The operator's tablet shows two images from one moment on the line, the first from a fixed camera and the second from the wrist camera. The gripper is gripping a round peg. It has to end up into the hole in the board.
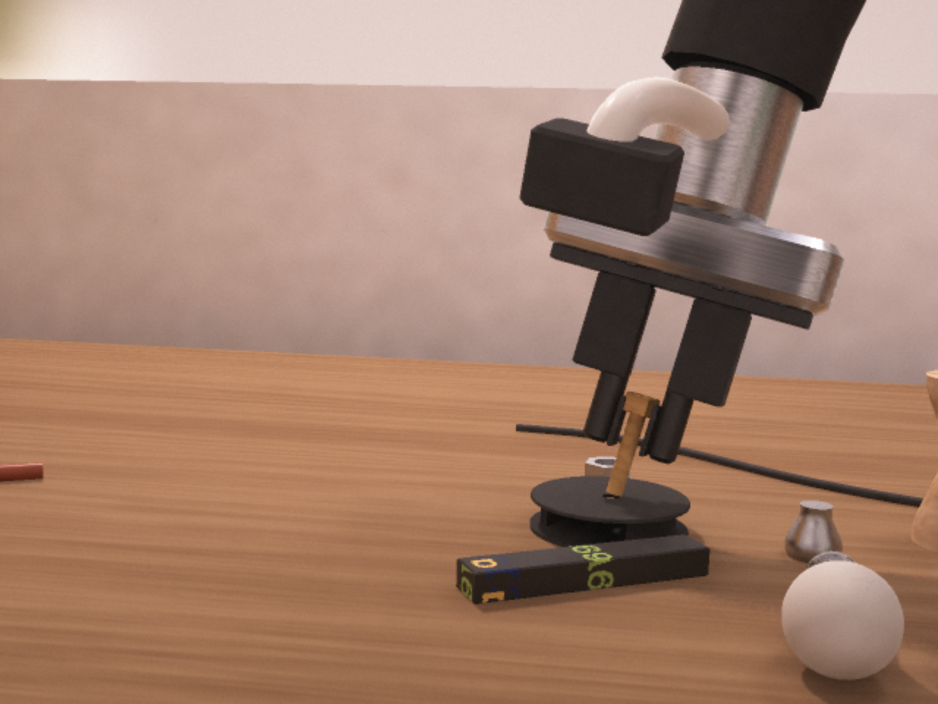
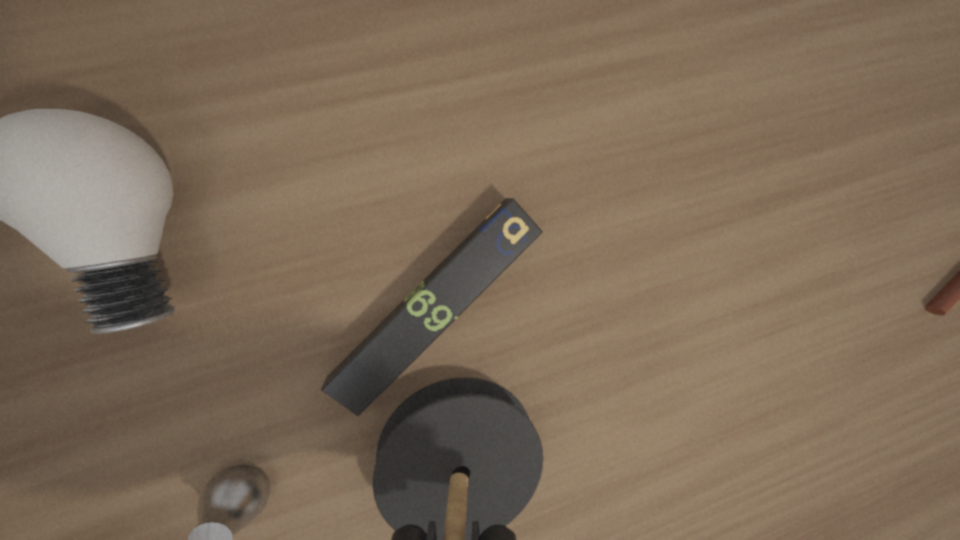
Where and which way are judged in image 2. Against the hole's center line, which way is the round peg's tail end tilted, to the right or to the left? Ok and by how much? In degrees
left, 13.1°
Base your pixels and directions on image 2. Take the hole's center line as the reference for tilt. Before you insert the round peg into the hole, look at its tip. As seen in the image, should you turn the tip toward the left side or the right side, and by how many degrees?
The left side, 13.1 degrees
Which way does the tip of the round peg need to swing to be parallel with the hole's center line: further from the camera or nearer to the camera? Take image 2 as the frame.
further
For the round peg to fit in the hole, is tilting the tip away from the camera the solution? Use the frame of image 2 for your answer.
Yes
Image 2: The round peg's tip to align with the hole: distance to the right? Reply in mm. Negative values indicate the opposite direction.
1.0
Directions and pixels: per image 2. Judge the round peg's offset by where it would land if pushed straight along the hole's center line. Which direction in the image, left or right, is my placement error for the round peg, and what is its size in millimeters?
Left, 1.0 mm
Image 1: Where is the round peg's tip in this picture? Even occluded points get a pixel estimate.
(614,493)
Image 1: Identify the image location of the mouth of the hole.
(611,496)
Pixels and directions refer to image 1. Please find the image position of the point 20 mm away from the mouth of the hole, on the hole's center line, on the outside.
(613,446)
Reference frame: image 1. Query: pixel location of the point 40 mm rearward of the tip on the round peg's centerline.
(643,396)
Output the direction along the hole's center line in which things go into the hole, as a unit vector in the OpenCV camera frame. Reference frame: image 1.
[-0.03, 0.99, 0.15]
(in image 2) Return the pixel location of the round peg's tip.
(459,479)
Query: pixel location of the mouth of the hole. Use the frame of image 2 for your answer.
(460,474)
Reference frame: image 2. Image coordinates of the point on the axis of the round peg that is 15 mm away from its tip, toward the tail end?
(455,522)
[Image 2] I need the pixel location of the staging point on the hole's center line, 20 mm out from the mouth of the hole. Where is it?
(469,523)
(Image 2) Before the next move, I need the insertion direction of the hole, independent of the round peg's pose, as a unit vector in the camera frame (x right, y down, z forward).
[-0.21, -0.19, 0.96]
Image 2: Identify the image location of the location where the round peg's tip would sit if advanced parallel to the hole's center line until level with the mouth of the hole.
(458,477)
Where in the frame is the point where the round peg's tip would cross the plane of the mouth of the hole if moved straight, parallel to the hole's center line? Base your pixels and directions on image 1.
(613,496)
